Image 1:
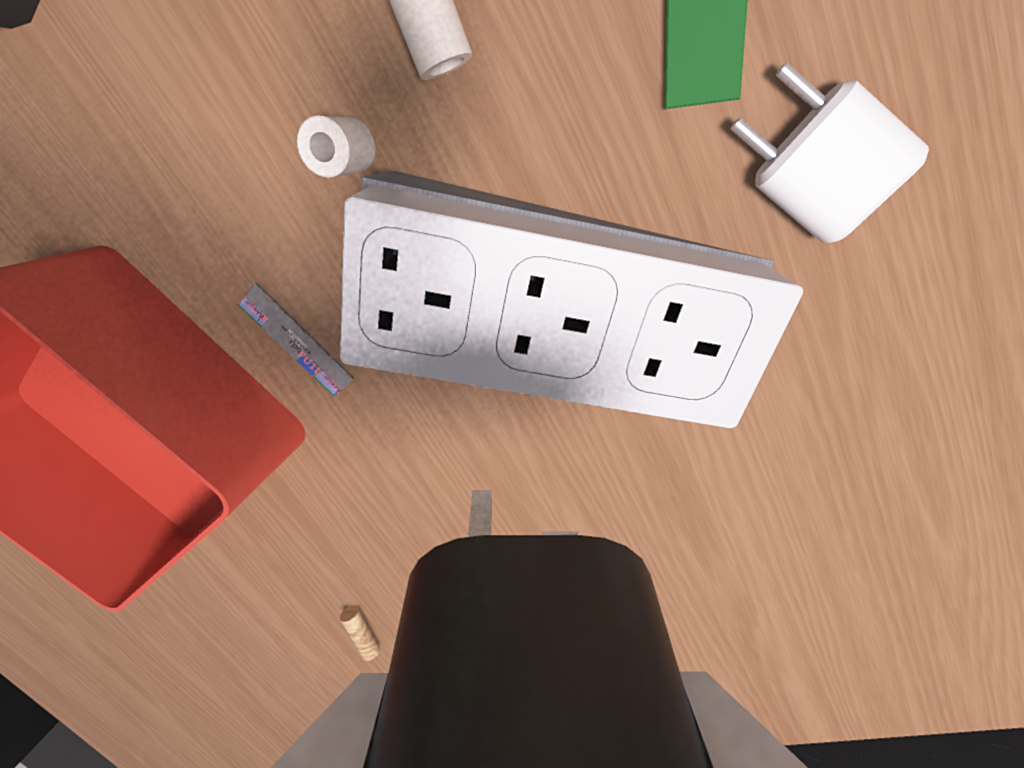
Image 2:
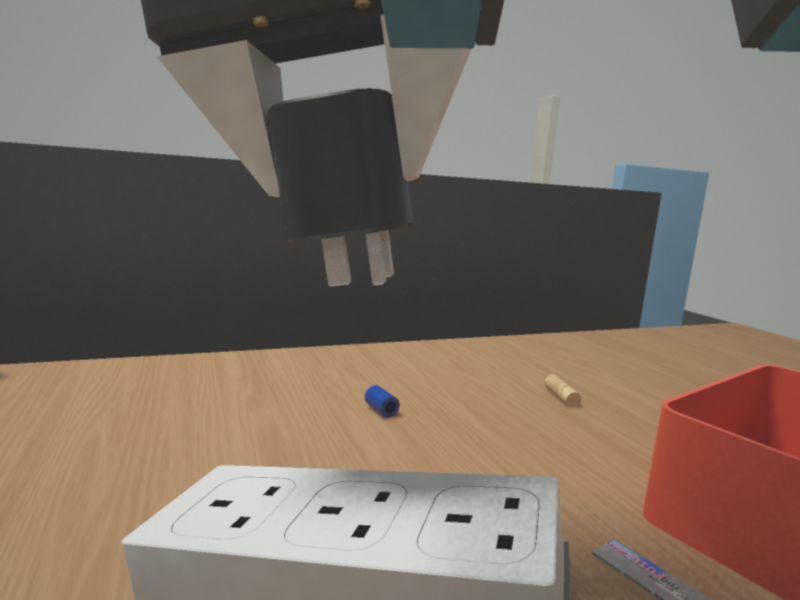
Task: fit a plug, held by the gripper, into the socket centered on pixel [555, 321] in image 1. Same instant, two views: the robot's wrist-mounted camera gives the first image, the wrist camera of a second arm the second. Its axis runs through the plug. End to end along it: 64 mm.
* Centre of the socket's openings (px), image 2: [348, 511]
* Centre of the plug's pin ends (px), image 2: [359, 282]
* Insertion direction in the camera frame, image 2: [0.13, 0.98, 0.15]
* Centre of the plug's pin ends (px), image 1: [526, 536]
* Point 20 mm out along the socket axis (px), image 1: [560, 345]
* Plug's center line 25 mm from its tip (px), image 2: [350, 215]
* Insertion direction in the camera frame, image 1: [0.00, -0.49, 0.87]
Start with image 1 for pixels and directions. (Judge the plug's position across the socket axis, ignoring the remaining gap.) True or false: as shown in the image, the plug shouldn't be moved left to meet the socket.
True
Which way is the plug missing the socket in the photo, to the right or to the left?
It's missing it to the left.
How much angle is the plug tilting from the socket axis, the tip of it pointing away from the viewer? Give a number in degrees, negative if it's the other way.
0
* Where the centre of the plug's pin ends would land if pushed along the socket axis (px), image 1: [520, 368]
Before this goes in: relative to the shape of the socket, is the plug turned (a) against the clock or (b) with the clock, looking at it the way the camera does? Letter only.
a
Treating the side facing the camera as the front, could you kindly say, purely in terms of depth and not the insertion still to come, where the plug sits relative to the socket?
Behind it
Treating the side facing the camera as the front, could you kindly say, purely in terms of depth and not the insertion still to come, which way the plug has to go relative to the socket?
Toward the front
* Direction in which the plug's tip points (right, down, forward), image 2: [0.13, 0.98, 0.15]
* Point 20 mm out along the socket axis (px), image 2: [340, 461]
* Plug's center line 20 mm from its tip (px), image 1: [529, 616]
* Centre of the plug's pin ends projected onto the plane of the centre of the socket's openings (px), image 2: [387, 483]
